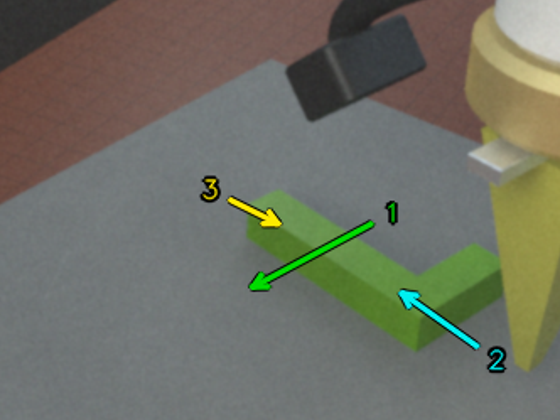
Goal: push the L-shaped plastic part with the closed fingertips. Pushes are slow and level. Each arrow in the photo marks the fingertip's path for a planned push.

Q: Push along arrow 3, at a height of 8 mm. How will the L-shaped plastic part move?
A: It slides along with almost no turn.
